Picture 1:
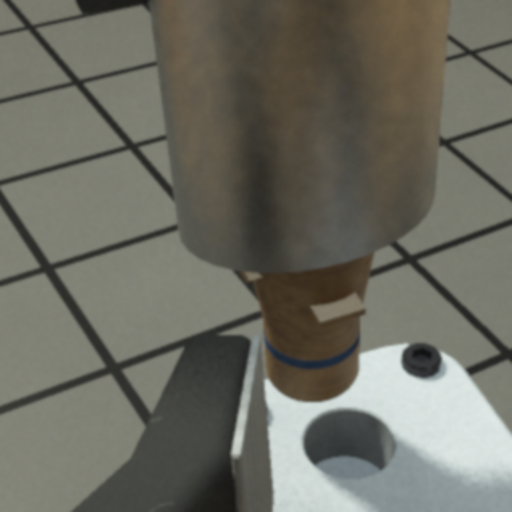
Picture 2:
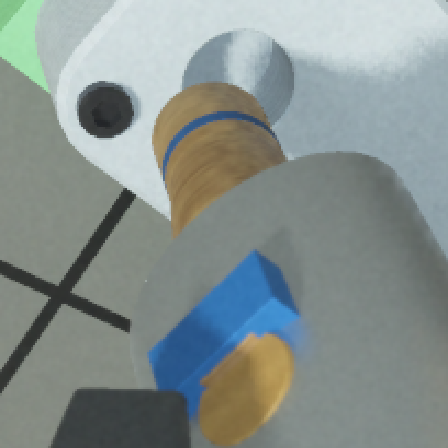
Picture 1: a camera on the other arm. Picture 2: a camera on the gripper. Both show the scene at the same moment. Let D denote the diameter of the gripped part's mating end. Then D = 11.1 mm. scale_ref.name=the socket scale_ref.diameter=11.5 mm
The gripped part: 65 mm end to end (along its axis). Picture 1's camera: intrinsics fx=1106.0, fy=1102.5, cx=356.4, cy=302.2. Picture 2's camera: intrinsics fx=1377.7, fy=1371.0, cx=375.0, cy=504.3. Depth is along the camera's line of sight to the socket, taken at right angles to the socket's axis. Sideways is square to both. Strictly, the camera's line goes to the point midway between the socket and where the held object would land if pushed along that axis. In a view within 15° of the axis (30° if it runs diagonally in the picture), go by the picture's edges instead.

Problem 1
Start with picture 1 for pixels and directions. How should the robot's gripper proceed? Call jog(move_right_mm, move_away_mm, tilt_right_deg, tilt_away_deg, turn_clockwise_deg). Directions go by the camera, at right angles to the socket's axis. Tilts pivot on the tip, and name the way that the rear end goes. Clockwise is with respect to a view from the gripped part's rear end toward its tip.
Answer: jog(5.0, -2.1, 2, 3, 0)
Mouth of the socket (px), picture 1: (349, 442)
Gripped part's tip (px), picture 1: (312, 369)
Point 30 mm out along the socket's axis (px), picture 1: (363, 253)
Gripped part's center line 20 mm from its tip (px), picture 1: (310, 242)
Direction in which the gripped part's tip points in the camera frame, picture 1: [-0.01, 0.72, 0.69]
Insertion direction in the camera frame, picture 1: [-0.05, 0.75, 0.66]
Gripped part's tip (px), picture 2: (209, 133)
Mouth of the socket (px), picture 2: (240, 87)
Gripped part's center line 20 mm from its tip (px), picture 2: (257, 252)
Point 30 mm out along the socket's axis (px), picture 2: (323, 235)
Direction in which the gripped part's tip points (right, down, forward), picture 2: [-0.28, -0.68, 0.67]
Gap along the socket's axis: 10.1 mm
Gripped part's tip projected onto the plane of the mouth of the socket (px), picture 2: (187, 88)
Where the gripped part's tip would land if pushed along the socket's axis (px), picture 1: (310, 427)
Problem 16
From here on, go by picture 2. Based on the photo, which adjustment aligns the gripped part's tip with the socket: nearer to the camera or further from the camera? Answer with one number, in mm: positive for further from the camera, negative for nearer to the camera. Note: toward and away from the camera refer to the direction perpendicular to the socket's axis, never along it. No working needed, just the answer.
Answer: 2.6
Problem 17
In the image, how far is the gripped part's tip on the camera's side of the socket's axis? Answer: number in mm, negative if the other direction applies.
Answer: 2.6
